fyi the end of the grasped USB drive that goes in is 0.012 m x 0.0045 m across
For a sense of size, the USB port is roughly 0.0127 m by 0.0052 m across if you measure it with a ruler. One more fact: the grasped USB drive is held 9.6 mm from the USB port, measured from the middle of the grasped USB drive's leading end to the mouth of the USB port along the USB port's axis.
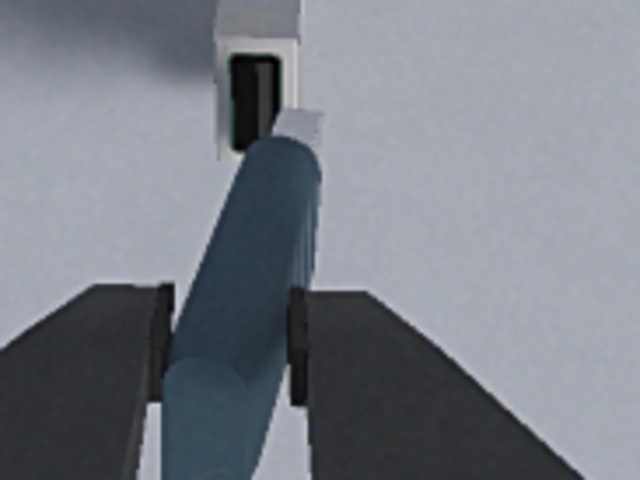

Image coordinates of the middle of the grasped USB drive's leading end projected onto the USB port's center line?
(249, 156)
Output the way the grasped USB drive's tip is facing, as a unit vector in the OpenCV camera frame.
[0.21, -0.50, 0.84]
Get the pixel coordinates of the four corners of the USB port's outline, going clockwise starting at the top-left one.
(230, 54), (279, 55), (279, 152), (232, 150)
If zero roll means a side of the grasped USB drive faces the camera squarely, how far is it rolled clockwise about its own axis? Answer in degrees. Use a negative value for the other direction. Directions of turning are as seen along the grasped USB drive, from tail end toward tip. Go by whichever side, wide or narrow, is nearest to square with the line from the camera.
-13
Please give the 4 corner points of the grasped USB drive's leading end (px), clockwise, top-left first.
(280, 105), (323, 110), (316, 210), (274, 205)
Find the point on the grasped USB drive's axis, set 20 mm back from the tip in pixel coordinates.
(264, 258)
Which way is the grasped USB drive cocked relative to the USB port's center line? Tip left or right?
right
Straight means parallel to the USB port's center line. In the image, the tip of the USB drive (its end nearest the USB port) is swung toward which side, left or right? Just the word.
right
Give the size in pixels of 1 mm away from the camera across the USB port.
7.6
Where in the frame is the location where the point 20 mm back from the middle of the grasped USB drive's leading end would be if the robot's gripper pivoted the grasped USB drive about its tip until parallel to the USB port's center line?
(289, 282)
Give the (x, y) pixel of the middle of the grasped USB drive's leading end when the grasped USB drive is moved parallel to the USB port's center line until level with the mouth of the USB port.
(302, 106)
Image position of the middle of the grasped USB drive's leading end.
(298, 158)
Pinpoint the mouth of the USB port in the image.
(255, 104)
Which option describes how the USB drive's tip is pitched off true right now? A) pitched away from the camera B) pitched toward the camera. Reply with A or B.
A
